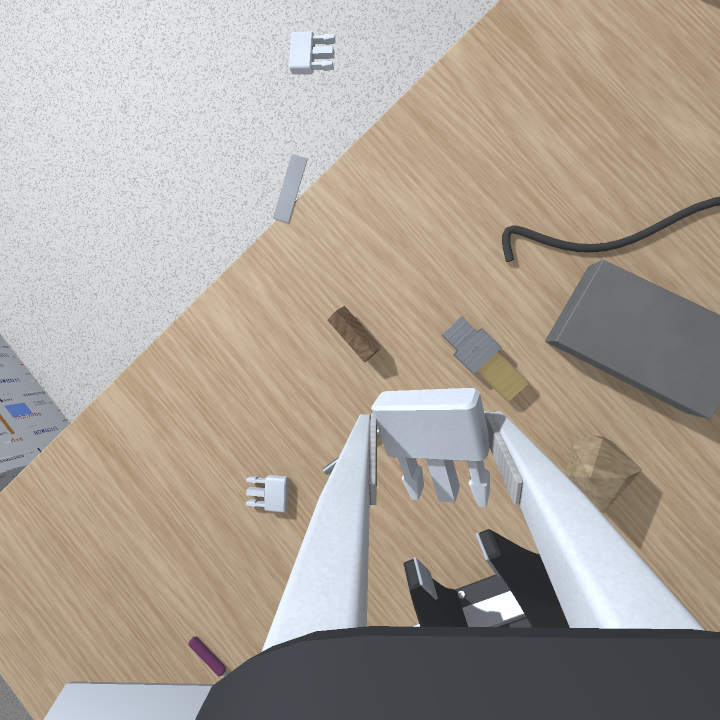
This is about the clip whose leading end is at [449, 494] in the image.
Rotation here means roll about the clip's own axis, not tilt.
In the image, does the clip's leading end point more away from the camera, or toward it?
Away

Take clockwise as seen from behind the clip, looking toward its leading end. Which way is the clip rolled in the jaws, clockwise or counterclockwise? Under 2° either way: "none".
Clockwise
